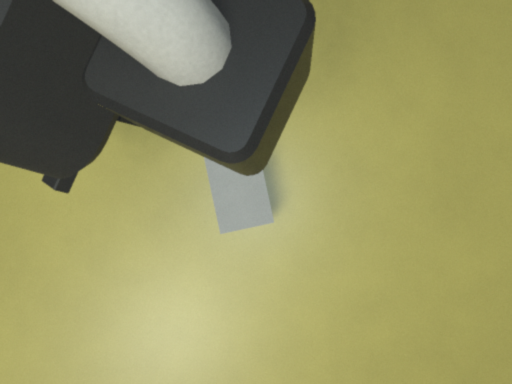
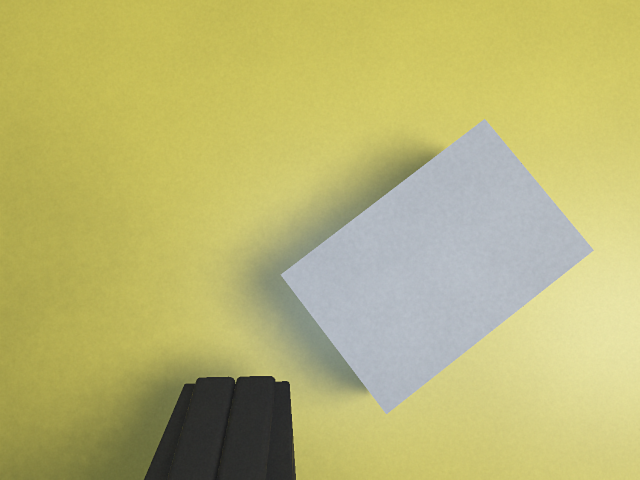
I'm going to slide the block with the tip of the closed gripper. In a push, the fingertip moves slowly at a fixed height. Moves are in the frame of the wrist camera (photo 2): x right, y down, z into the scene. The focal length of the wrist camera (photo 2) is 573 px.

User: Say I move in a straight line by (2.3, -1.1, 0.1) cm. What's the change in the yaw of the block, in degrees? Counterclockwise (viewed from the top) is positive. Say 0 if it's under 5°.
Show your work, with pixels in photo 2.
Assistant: The push goes from (243, 438) to (378, 372).
In photo 2, it goes mostly right.
The center of mass is at (425, 266).
The push's line passes below the center of mass.
Pushing right, below the center of mass, turns it counterclockwise.
Answer: 14
